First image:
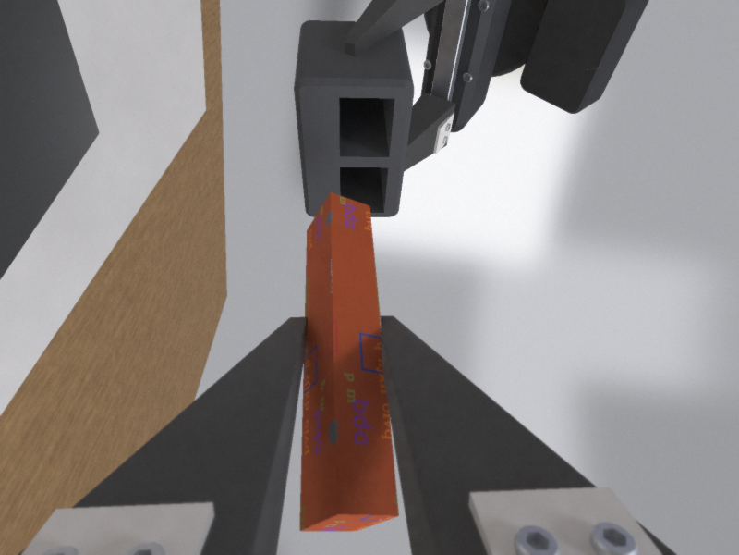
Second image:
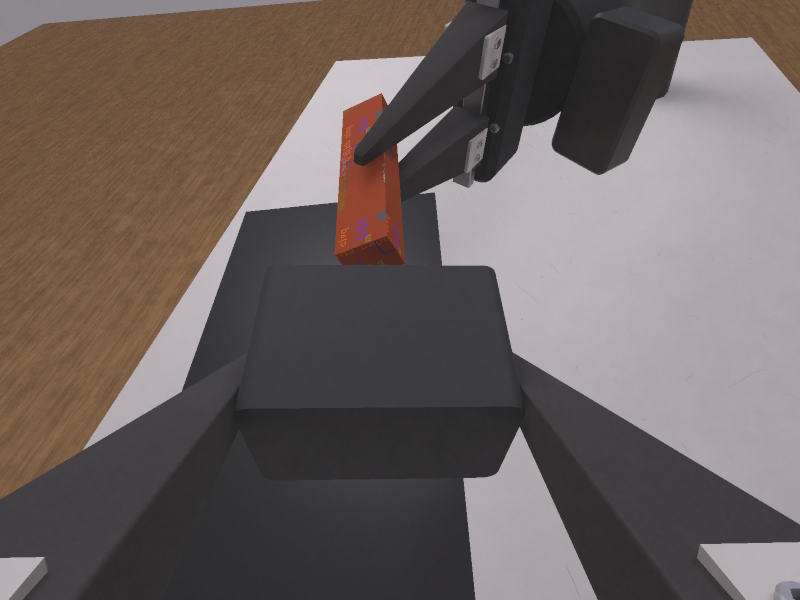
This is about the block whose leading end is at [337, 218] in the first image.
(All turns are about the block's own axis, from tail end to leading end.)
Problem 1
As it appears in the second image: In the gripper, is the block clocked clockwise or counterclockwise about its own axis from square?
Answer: counterclockwise
